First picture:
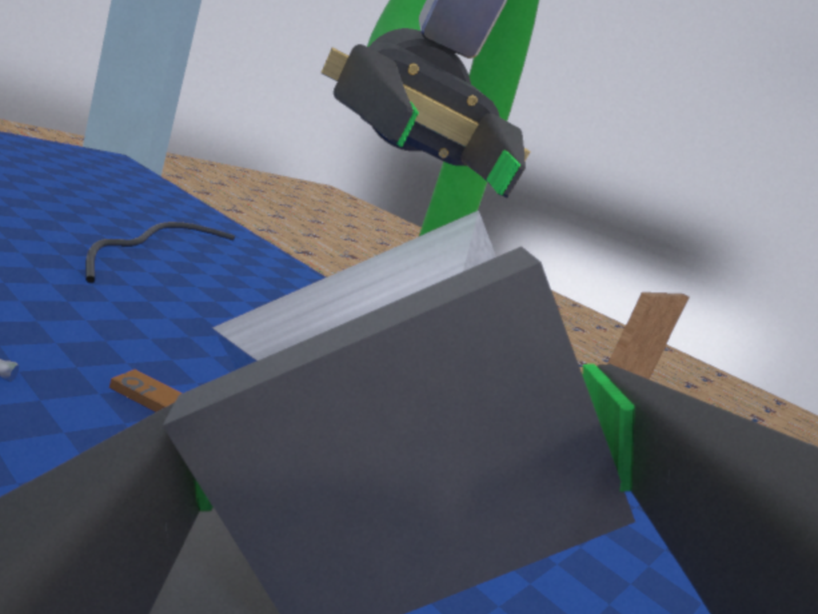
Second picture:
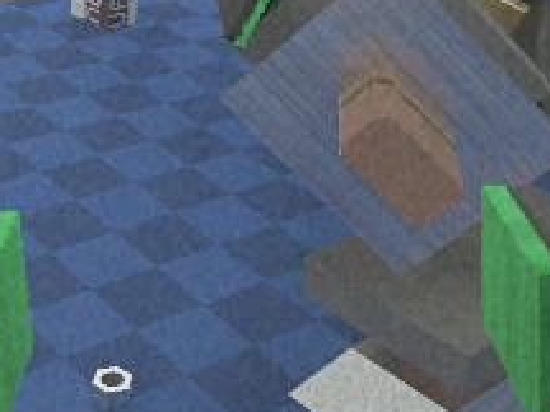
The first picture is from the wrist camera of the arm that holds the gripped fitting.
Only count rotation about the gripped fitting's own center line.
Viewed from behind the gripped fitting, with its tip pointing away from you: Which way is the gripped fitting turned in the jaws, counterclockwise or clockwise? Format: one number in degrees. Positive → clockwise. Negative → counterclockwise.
-20

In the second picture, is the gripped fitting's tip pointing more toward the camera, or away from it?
toward

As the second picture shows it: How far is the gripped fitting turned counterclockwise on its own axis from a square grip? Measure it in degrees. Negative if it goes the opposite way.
-20
